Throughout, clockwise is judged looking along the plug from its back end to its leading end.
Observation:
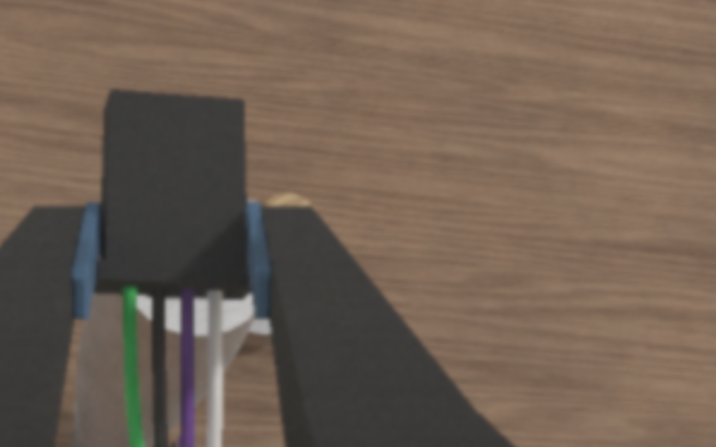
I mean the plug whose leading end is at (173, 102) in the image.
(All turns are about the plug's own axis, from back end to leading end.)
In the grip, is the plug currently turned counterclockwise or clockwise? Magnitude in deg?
11° clockwise

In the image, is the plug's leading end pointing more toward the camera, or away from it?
Away

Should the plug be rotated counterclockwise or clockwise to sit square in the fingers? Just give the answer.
Counterclockwise
